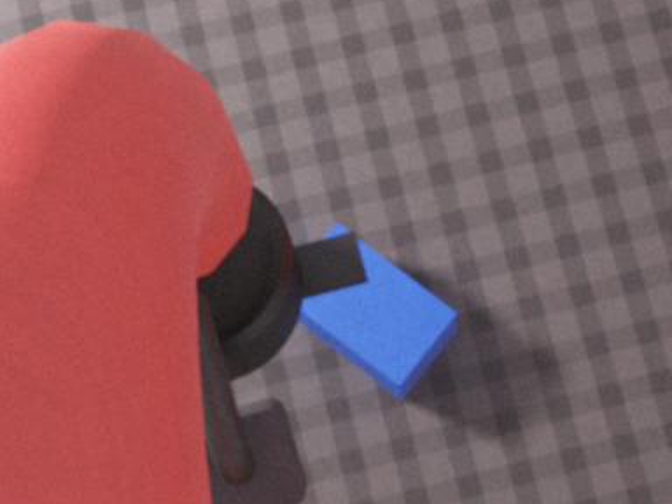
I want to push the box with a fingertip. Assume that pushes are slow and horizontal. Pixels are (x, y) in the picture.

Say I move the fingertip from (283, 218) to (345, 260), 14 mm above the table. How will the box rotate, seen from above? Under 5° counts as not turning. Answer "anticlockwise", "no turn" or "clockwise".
clockwise
